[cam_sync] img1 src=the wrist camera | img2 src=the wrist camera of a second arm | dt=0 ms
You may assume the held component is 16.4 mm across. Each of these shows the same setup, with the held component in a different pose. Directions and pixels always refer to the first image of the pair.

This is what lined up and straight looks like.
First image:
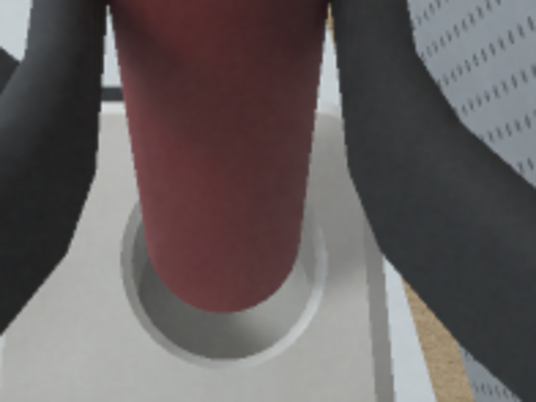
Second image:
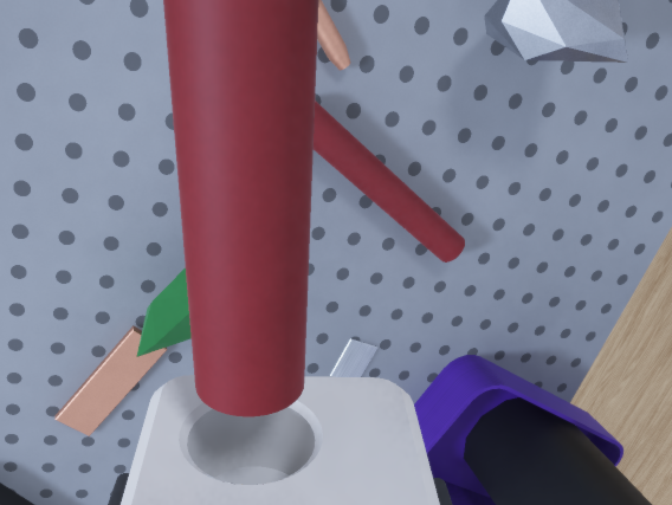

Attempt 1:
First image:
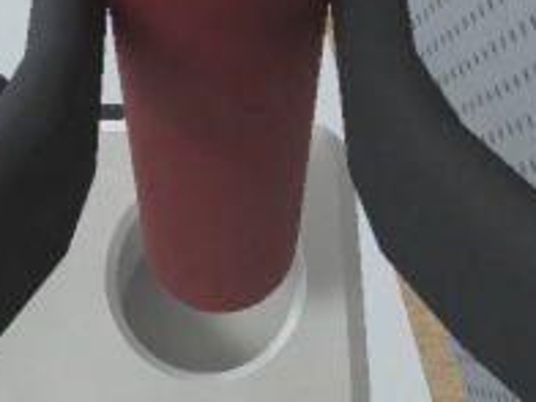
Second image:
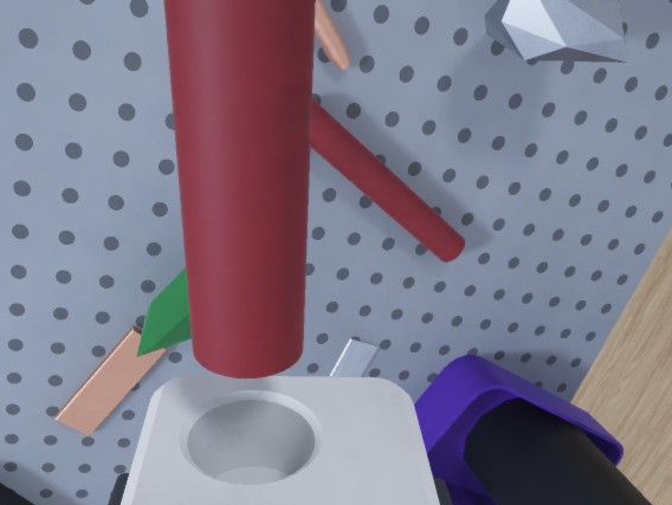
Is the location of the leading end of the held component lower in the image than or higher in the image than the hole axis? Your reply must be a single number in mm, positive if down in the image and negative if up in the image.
-0.2

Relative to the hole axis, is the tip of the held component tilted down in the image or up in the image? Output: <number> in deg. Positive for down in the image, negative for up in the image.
0
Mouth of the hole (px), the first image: [205, 272]
